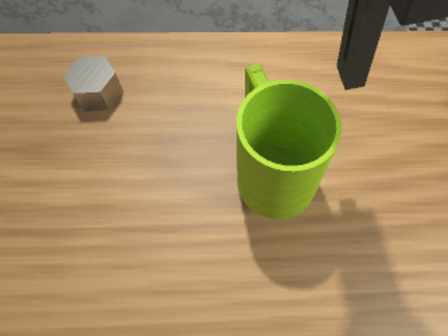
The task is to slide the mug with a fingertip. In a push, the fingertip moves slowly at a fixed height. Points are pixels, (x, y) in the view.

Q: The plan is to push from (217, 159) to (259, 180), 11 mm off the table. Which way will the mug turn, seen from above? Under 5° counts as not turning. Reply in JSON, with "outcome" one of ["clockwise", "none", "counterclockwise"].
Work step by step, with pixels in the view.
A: In the view, it goes mostly right.
The center of mass is at (277, 151). Projected to the push's height, it's at (274, 169).
The push's line passes below the center of mass.
Pushing right, below the center of mass, turns it counterclockwise.
Answer: {"outcome": "counterclockwise"}
